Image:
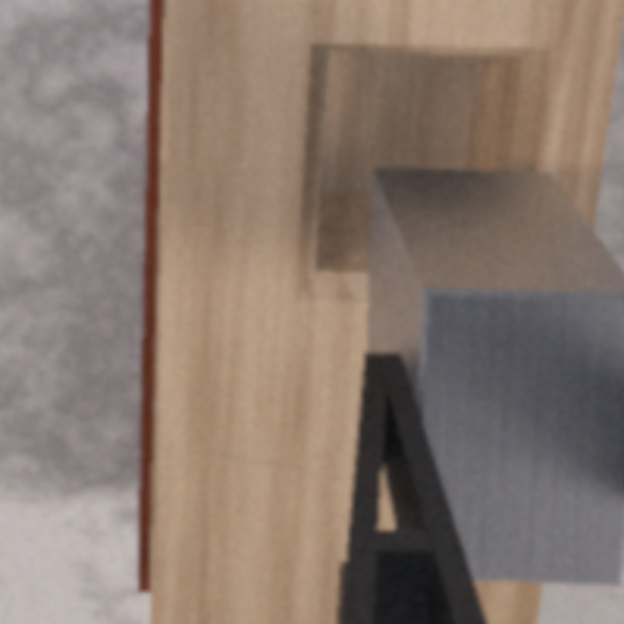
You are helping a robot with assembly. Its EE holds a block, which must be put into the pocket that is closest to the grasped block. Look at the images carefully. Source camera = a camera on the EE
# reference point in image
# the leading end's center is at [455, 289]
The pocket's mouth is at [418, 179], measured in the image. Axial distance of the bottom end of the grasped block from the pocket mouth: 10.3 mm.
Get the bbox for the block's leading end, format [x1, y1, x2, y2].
[363, 165, 549, 411]
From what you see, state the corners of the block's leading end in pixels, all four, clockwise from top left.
[372, 165], [549, 170], [537, 411], [363, 406]
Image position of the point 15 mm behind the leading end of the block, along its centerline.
[490, 365]
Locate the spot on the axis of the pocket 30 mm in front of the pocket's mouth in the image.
[479, 404]
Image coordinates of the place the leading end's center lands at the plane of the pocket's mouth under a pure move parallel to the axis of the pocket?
[436, 220]
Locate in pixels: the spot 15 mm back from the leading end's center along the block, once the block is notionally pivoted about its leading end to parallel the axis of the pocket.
[488, 408]
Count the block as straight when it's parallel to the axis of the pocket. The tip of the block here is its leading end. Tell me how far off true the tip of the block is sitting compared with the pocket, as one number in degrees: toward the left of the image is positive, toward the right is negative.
4°
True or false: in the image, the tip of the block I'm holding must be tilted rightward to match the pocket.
True
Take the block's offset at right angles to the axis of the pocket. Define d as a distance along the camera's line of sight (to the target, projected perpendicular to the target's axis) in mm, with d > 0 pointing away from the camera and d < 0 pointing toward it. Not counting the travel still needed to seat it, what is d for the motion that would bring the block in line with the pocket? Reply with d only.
-5
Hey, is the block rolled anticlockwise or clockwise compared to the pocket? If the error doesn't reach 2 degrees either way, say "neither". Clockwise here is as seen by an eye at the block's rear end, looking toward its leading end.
neither
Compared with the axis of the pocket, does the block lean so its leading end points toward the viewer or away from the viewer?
away
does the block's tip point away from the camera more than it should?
yes
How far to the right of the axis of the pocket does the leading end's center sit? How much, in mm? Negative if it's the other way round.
+1
